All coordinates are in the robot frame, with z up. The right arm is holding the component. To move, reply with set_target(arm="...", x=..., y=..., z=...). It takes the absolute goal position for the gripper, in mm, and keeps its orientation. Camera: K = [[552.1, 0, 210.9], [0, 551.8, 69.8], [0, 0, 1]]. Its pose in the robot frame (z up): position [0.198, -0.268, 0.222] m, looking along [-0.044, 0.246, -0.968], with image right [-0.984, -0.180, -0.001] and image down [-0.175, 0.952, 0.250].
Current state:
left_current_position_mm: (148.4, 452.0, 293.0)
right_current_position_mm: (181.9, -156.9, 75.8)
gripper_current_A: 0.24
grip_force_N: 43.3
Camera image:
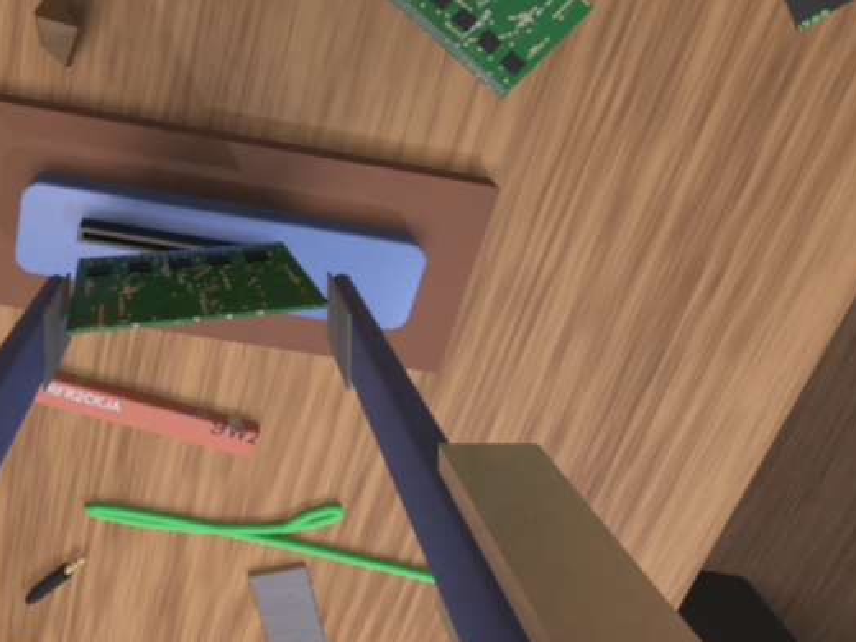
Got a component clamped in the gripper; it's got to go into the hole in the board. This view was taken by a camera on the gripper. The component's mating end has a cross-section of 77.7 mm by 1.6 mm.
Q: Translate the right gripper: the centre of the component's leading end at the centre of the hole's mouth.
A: set_target(arm="right", x=182.1, y=-151.4, z=67.3)
